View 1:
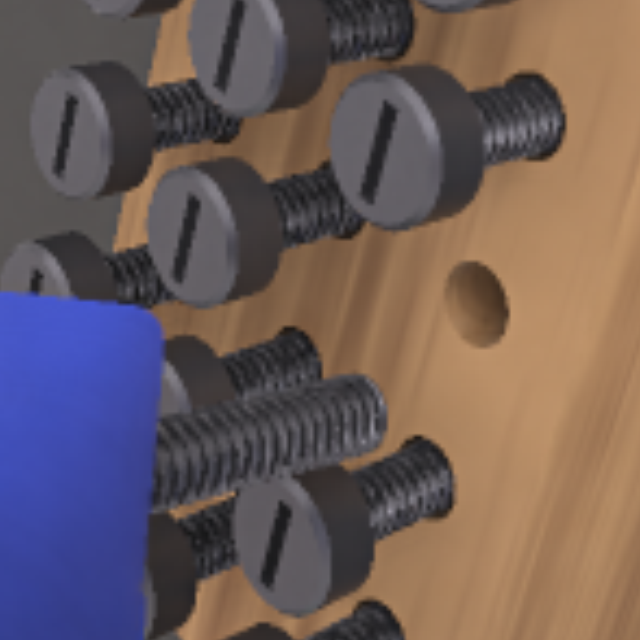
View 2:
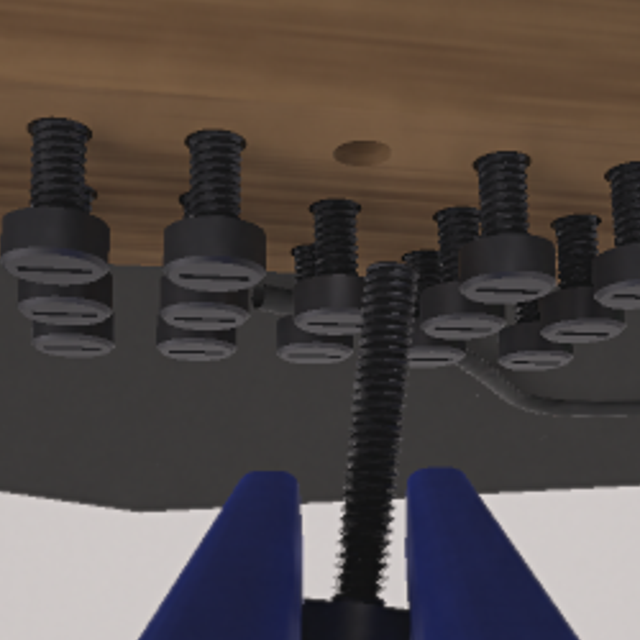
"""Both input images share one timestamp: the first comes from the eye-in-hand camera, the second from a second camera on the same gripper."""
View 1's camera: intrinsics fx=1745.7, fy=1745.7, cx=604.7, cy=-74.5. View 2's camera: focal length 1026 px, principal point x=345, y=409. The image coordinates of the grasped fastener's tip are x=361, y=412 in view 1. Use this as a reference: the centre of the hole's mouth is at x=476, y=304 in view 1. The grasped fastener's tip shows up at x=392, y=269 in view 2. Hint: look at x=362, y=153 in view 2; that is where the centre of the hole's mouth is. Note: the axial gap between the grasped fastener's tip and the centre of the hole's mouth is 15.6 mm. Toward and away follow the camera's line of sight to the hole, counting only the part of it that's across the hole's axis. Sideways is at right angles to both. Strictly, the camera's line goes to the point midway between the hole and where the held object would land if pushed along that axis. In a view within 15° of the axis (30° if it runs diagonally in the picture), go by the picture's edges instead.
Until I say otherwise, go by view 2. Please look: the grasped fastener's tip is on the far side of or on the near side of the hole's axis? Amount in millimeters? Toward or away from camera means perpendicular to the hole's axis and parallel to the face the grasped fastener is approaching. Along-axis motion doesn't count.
3.7 mm to the near side
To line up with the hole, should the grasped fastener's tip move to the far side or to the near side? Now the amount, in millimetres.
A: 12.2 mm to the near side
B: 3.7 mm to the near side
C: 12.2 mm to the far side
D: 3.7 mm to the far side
D
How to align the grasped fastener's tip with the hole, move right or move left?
Left
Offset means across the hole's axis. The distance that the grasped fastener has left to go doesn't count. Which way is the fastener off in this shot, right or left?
It's off to the right.
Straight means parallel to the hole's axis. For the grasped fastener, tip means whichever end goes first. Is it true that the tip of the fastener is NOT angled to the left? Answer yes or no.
yes
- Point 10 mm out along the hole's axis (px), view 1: x=385, y=336
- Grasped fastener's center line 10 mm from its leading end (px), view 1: x=256, y=439
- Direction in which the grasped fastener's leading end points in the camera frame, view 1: [0.60, 0.04, 0.80]
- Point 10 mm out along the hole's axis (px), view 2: x=364, y=234
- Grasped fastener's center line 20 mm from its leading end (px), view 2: x=374, y=446
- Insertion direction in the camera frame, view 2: [-0.02, -0.98, 0.19]
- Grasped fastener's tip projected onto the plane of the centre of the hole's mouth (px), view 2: x=388, y=138
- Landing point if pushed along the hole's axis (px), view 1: x=507, y=355
